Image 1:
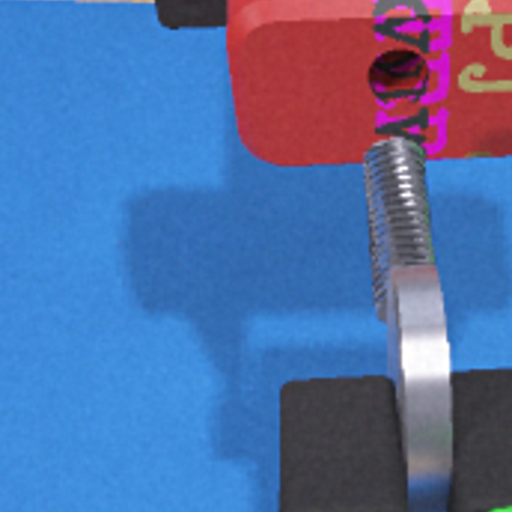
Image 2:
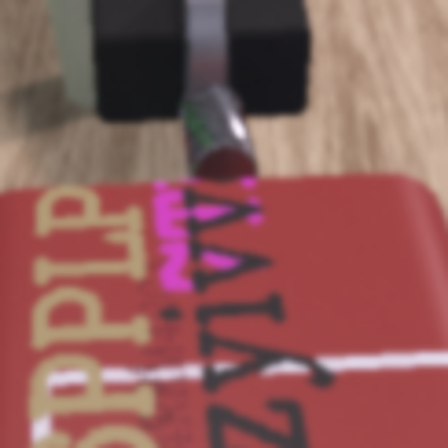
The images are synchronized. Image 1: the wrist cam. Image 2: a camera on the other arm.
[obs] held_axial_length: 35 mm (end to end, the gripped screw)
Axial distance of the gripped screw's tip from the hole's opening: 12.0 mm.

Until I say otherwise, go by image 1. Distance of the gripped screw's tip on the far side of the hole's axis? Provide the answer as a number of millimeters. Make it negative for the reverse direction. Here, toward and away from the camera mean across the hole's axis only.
0.3
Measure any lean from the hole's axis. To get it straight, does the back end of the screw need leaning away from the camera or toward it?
Toward the camera
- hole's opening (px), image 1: (398, 76)
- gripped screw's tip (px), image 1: (393, 156)
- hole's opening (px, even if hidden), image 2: (221, 257)
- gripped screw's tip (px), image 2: (225, 176)
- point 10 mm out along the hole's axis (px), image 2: (211, 185)
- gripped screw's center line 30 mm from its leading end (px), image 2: (201, 71)
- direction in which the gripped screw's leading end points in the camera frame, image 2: [0.08, 0.49, -0.87]
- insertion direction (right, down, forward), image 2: [0.08, 0.67, -0.74]
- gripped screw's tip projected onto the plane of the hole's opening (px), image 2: (238, 260)
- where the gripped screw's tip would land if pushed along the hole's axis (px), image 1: (385, 79)
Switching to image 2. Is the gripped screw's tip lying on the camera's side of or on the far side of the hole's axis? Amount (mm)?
far side, 0.5 mm
